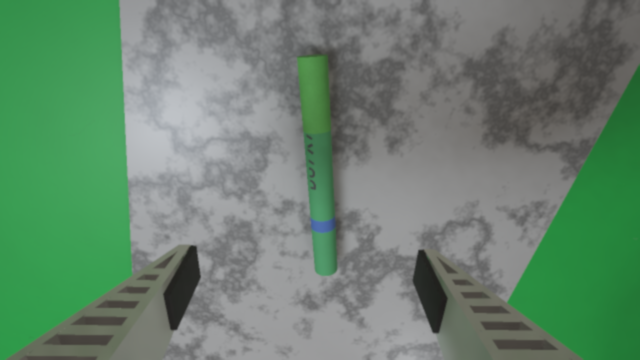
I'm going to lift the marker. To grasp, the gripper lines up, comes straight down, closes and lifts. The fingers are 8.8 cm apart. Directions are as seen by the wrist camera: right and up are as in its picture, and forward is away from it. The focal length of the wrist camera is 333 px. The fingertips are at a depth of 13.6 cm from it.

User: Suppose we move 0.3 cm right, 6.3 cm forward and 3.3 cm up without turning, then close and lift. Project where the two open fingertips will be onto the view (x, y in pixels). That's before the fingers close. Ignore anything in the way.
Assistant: (243, 180) and (390, 183)

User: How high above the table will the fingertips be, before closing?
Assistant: 1.4 cm

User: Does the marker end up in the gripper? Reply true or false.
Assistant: false
